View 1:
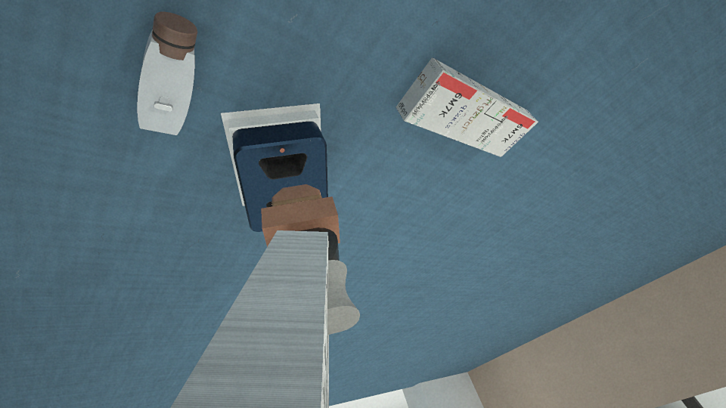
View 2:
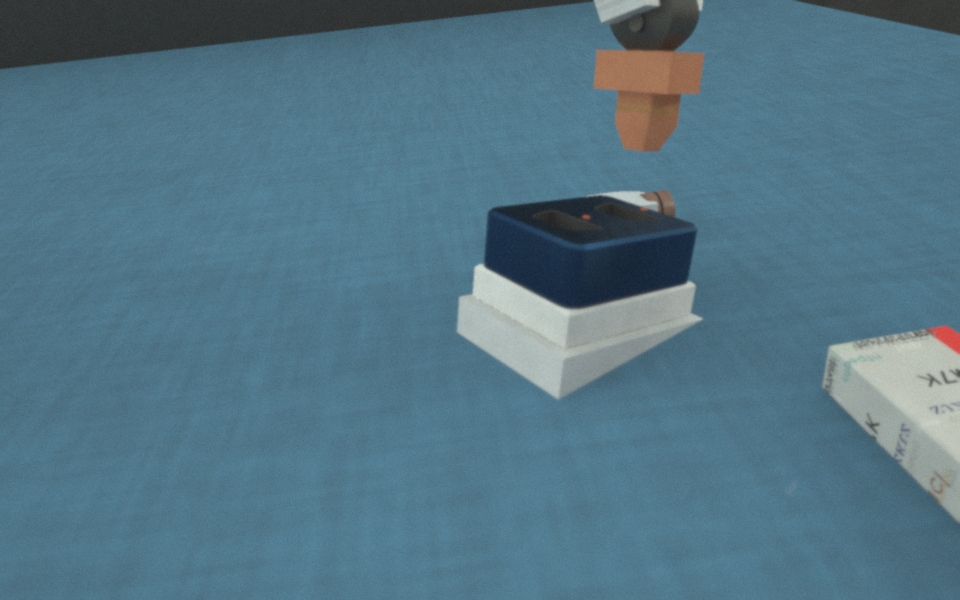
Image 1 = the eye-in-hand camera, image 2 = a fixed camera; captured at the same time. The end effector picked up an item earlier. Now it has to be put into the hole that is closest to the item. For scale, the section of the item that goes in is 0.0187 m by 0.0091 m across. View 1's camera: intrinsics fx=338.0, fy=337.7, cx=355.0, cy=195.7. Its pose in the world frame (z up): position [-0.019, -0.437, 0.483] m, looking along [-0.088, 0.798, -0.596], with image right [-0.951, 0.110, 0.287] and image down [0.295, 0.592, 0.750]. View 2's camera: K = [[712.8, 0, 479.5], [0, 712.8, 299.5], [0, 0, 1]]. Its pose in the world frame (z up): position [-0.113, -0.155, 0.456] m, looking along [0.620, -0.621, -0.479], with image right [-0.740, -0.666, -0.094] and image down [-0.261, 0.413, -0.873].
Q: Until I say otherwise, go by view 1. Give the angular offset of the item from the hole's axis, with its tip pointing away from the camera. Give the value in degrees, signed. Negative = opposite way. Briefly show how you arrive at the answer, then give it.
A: Tip at [295, 191]
20 mm back along its center line: [301, 223]
If it were straight, that would be at [304, 223]
The difference has a component of 0.5 px toward the camera
At about 1.97 px/mm, that's 0.5 / 1.97 = 0.3 mm
Its rear end leans asin(0.3 / 20) = 1° that way, so its tip points away from the camera
Answer: +1
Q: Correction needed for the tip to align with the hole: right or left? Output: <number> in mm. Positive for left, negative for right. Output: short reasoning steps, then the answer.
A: Tip at [295, 191], hole at [284, 166]
Gap along the axis ≈ 19.0 mm
Pushed straight in, it lands at [288, 166]
Its miss has a component of 4.1 px right
Scale that way ≈ 2.24 px/mm
Offset = 4.1 / 2.24 = 1.8 mm
Answer: +1.8
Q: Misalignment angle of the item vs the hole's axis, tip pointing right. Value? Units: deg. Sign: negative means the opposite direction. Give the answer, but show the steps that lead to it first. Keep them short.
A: Tip at [295, 191]
20 mm back along its center line: [301, 223]
If it were straight, that would be at [304, 223]
The difference has a component of 3.4 px left
At about 2.76 px/mm, that's 3.4 / 2.76 = 1.2 mm
Its rear end leans asin(1.2 / 20) = 3° that way, so its tip points right
Answer: +3
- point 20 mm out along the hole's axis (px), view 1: [291, 193]
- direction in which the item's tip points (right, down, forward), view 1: [-0.24, -0.61, 0.76]
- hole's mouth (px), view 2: [624, 212]
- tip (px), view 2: [638, 149]
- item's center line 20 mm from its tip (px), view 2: [646, 76]
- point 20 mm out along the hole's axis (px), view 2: [634, 145]
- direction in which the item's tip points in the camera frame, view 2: [-0.04, 0.95, 0.32]
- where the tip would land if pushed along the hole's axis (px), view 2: [628, 214]
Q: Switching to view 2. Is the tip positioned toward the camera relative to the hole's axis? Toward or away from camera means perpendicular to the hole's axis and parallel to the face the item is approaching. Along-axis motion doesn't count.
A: yes
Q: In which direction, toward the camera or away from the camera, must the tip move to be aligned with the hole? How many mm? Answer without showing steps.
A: away, 1.2 mm
